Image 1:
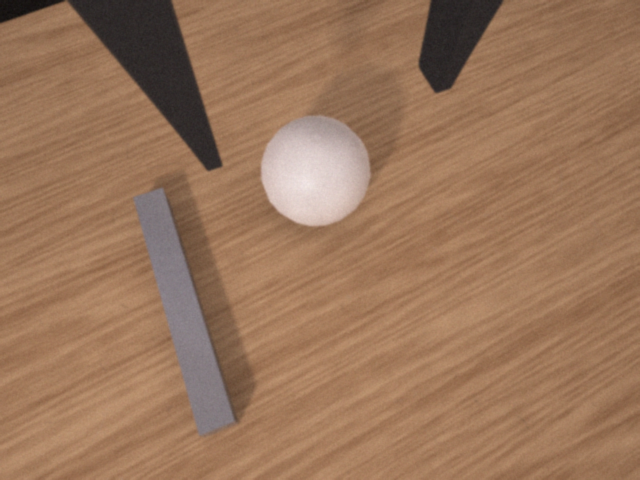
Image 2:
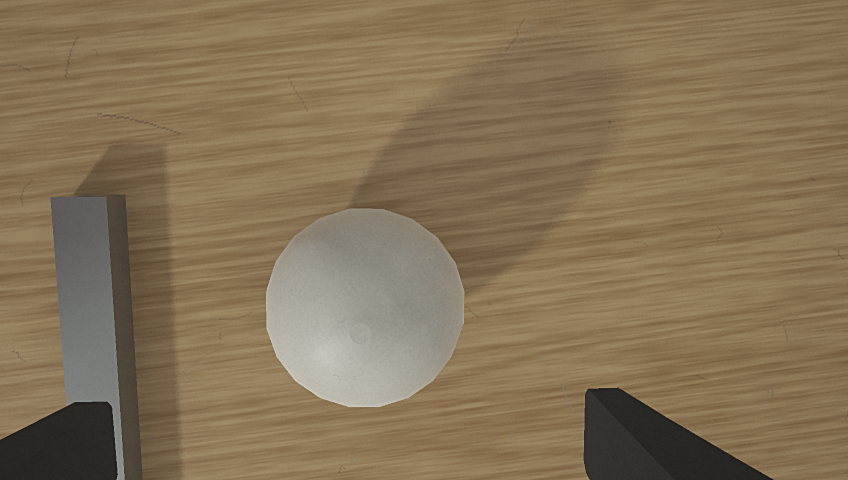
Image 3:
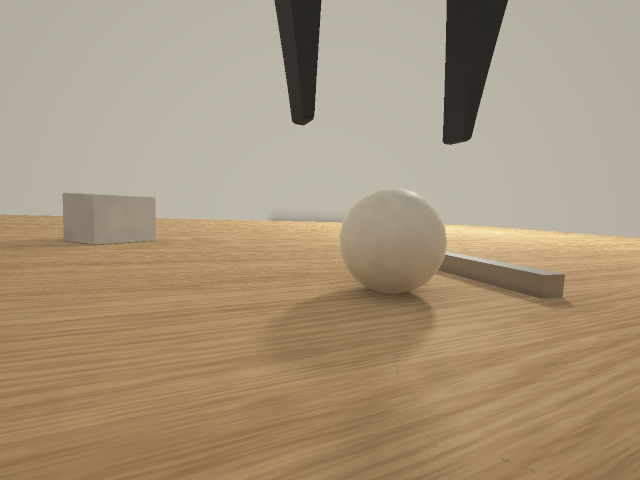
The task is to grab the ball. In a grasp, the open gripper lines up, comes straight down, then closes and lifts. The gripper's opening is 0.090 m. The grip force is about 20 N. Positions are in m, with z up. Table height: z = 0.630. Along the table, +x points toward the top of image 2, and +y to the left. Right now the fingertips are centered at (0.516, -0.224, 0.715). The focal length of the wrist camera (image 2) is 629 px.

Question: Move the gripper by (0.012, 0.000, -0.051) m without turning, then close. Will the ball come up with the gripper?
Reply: Yes
